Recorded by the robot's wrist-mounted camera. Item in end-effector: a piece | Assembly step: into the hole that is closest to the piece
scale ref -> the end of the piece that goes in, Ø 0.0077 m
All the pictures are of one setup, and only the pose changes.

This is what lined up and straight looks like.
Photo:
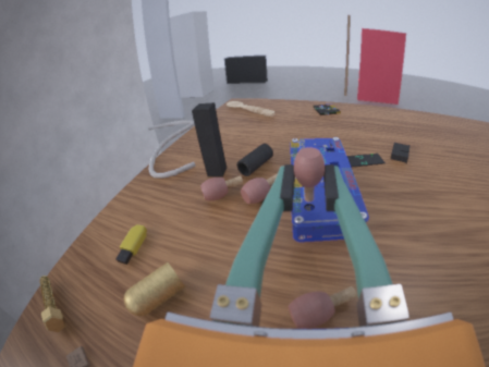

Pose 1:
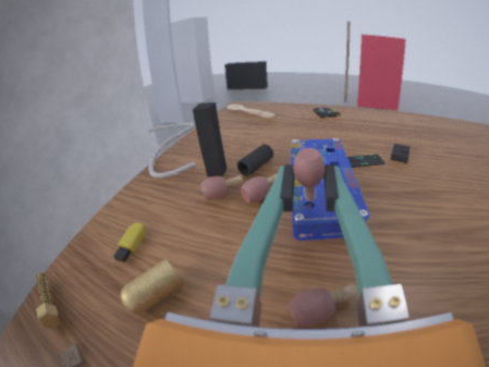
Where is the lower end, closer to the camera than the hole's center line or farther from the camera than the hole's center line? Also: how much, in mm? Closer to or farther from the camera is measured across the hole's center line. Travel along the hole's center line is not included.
Farther, 1.3 mm
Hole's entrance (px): (309, 205)
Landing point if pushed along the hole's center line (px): (310, 204)

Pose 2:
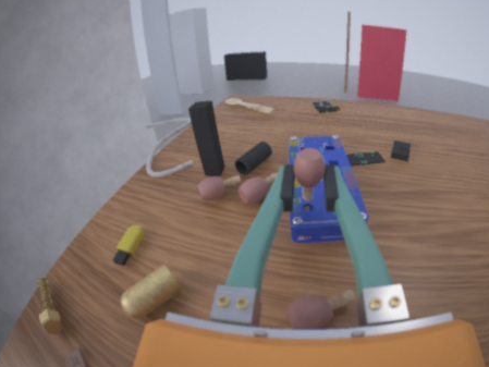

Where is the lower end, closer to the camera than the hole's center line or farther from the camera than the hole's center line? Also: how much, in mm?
Farther, 4.8 mm
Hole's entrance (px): (307, 207)
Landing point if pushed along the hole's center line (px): (307, 203)

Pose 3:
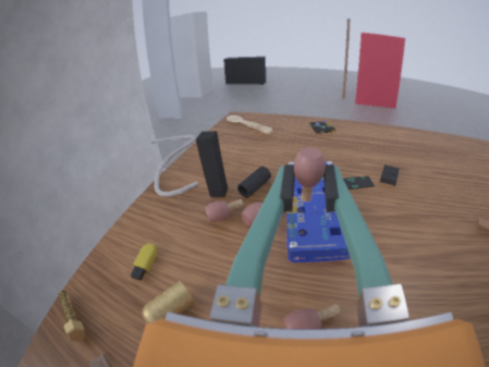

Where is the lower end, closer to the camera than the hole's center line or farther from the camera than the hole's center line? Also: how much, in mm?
Closer, 3.6 mm
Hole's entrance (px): (302, 232)
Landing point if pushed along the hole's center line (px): (305, 235)
